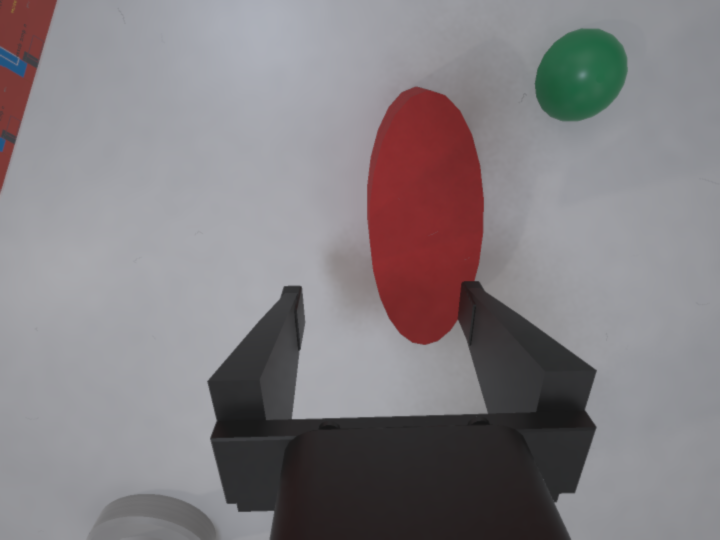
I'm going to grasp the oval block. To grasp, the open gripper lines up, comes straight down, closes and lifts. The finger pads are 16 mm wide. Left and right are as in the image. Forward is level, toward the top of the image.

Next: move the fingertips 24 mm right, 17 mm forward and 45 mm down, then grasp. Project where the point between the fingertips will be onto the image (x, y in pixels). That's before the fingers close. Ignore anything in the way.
[424, 225]

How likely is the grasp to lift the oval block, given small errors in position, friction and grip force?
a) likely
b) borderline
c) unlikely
a
